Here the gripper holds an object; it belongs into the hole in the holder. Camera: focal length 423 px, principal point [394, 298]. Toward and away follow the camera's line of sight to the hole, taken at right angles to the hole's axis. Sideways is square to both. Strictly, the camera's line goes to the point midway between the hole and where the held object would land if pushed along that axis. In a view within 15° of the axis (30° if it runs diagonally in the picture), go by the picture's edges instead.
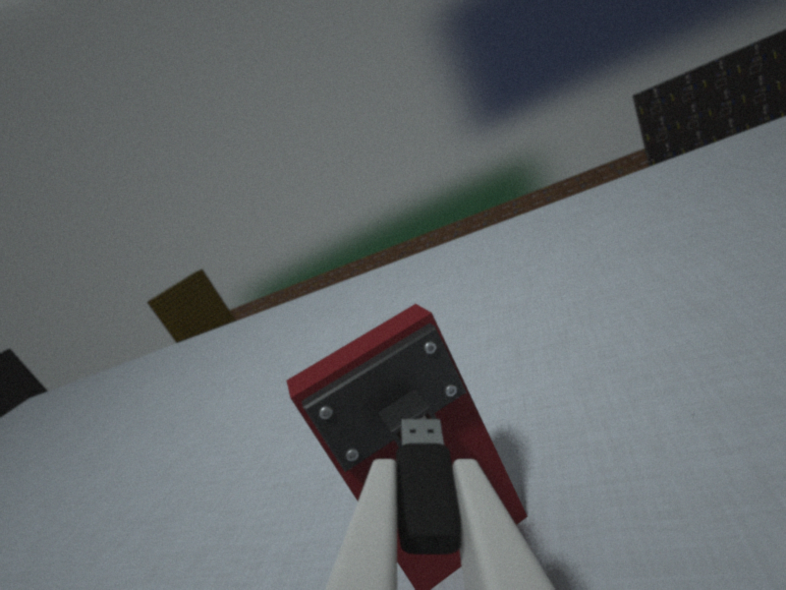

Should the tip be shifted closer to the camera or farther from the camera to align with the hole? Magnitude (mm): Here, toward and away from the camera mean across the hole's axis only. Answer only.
farther, 4 mm
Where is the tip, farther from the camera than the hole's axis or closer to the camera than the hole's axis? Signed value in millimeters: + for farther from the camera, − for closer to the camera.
-4
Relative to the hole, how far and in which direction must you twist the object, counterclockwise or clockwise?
Twist it 25° counterclockwise.
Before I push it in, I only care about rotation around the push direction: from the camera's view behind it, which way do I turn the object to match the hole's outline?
Counterclockwise
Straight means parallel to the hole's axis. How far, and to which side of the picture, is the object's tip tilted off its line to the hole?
22° to the right
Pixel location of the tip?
[420, 424]
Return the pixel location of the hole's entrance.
[415, 428]
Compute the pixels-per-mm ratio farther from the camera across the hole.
2.5
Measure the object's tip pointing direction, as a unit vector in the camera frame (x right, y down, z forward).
[0.00, -0.39, 0.92]
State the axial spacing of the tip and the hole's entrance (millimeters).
6 mm
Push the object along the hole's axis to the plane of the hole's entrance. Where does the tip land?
[413, 415]
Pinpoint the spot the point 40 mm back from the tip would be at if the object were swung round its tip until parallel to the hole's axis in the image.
[487, 508]
